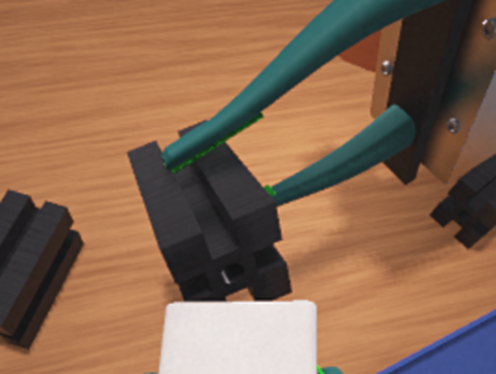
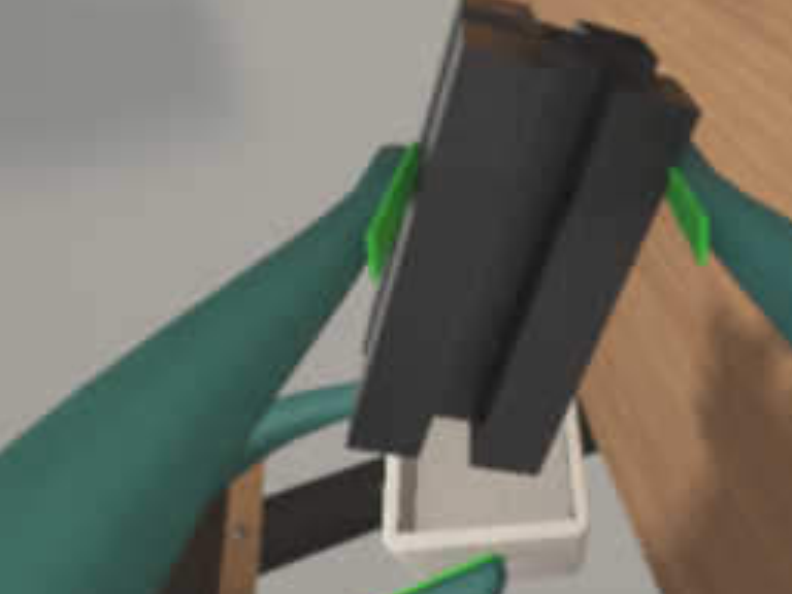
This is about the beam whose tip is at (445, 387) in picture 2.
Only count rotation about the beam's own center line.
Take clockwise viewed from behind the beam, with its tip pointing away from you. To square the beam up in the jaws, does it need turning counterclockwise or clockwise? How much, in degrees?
4.9° clockwise
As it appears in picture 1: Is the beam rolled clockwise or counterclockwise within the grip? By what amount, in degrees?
4.9° clockwise
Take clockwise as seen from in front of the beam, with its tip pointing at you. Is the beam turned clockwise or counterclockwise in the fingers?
clockwise
